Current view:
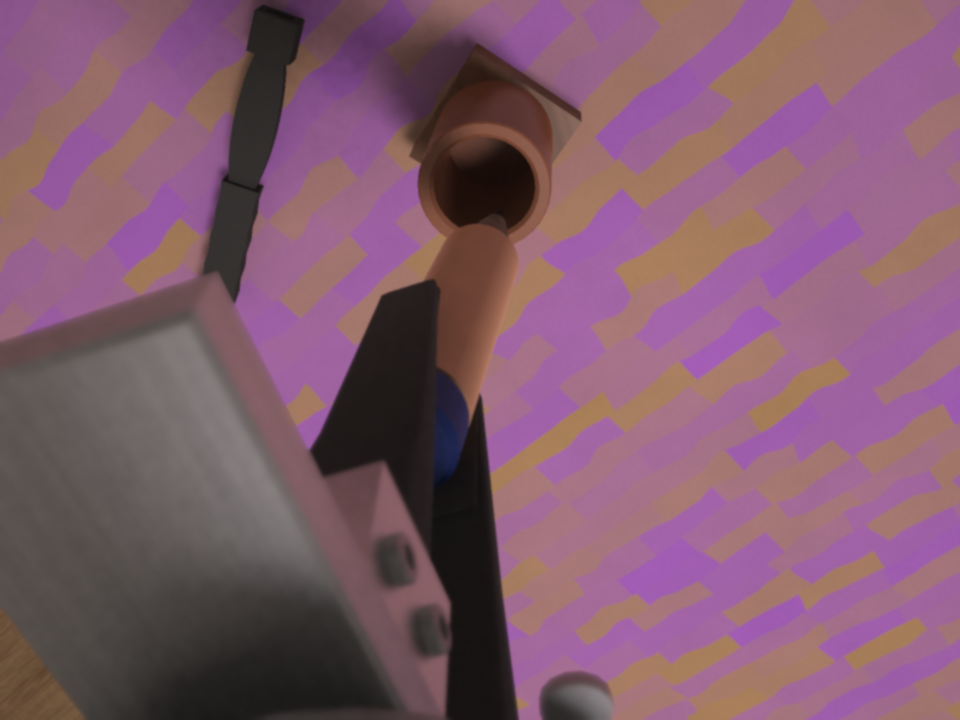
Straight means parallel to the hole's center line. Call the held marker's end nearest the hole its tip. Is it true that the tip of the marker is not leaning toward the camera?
Yes
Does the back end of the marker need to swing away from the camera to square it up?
Yes
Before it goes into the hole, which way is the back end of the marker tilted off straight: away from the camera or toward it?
The back end is tilted 3° toward the camera.
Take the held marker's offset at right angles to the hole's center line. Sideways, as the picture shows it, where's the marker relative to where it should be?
Too far right
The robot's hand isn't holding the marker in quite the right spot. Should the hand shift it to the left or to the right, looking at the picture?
It should shift it to the left.
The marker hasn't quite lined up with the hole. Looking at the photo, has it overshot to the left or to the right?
It has overshot to the right.
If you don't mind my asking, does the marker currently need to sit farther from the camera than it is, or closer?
closer
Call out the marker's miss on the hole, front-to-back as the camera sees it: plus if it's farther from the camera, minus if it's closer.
+5.0 mm
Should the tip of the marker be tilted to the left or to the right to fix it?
The tip should be tilted to the left.
